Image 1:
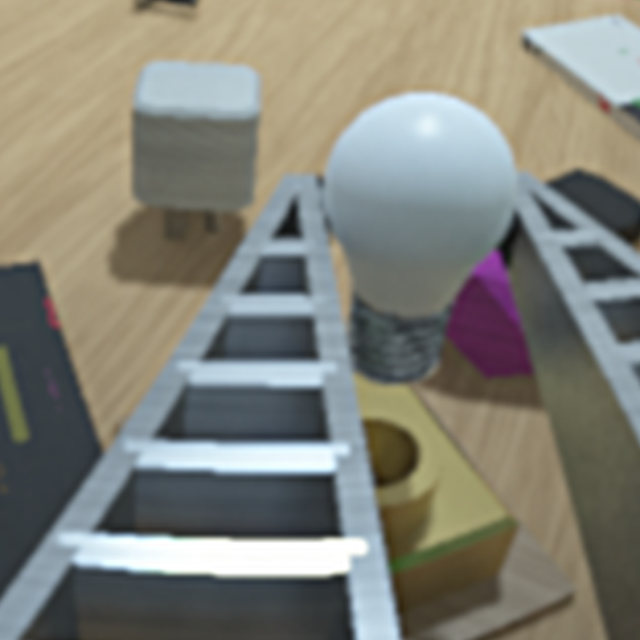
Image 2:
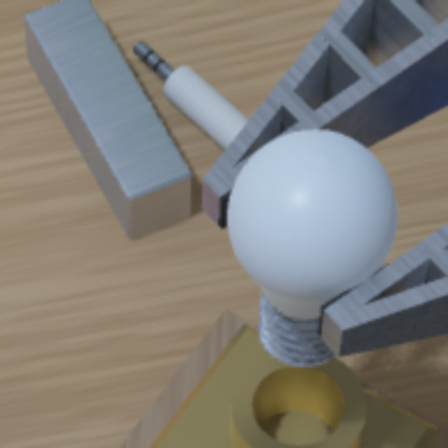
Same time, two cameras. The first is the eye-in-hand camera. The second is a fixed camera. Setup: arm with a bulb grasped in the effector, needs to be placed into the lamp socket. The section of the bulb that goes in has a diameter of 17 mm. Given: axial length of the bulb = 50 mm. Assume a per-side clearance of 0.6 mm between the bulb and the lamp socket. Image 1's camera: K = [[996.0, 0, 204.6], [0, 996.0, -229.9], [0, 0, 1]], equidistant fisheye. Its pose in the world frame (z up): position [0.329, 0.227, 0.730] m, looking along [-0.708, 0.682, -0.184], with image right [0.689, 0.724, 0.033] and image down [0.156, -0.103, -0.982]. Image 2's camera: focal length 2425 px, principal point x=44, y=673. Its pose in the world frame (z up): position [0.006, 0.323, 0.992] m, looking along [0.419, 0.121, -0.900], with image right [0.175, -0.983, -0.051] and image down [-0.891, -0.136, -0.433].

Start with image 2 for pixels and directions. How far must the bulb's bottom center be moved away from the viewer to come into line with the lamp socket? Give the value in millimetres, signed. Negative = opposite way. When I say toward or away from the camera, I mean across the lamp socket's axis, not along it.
0.2

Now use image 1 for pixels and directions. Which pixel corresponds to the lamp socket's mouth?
x=372, y=452

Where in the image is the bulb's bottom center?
x=391, y=355

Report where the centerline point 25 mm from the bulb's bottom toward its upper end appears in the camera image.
x=411, y=244

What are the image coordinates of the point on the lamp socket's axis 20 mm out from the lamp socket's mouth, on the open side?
x=386, y=380

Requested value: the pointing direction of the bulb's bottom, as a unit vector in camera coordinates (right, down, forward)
[-0.03, 0.98, 0.18]

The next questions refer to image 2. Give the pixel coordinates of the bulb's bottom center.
x=303, y=332

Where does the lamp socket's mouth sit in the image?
x=298, y=405

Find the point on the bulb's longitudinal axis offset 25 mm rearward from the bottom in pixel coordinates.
x=309, y=253

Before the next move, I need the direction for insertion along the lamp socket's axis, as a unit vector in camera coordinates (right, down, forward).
[0.05, 0.43, 0.90]

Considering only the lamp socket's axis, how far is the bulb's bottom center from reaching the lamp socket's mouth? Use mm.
26.0 mm

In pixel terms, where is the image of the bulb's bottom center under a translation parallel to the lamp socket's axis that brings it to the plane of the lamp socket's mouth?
x=297, y=406

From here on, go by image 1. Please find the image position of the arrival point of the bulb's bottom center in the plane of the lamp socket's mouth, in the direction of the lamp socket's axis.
x=371, y=450
